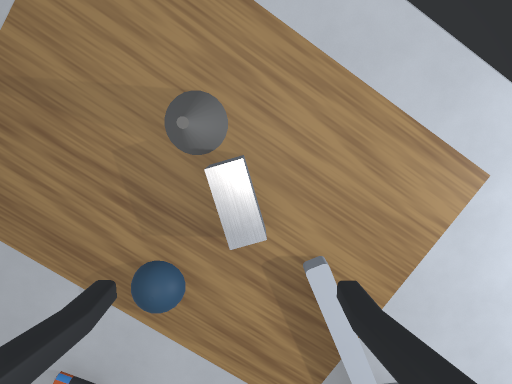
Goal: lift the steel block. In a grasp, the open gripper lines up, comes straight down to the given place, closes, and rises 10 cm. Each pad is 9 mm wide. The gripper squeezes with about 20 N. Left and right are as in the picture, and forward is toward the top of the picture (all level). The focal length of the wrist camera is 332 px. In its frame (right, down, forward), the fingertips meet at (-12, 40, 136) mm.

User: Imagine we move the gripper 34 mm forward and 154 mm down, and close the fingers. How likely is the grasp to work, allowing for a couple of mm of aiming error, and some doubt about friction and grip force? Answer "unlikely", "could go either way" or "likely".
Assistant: could go either way
